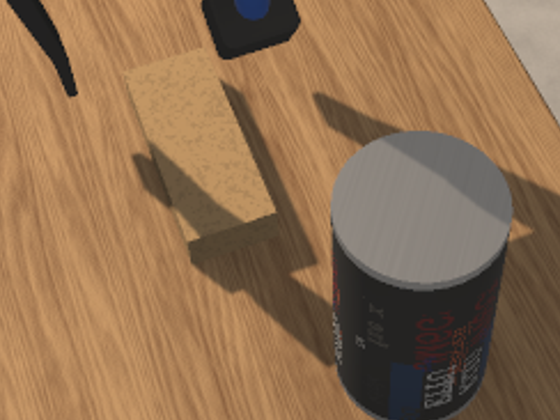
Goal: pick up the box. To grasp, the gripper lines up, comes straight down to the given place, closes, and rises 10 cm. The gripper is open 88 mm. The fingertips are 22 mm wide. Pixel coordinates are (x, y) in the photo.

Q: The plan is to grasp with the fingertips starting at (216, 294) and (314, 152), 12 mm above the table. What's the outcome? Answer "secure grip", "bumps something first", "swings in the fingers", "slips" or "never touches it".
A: slips
